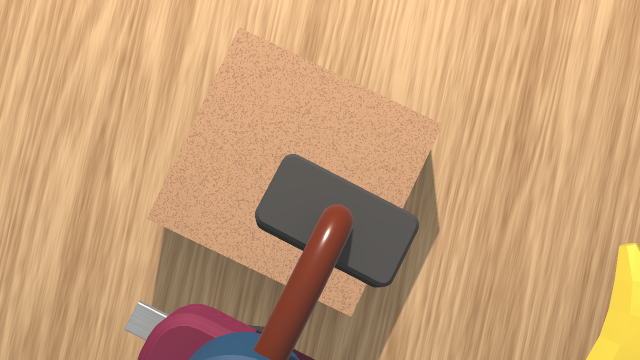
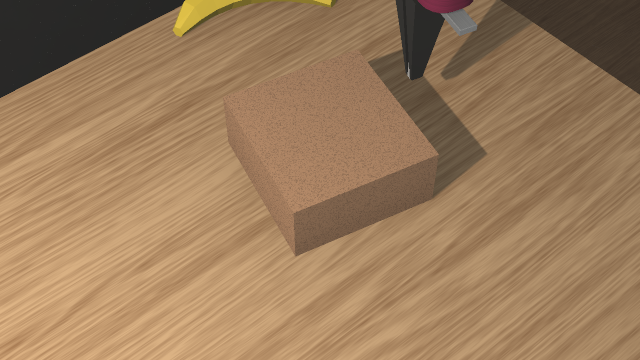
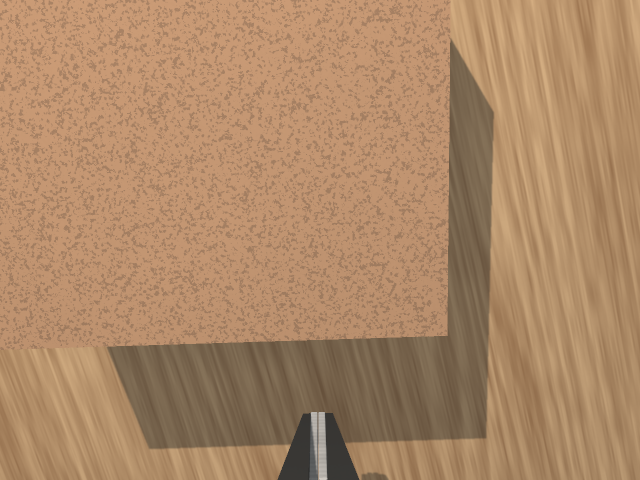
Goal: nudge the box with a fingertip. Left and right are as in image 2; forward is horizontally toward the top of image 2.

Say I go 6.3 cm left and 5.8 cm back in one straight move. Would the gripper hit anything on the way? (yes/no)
yes
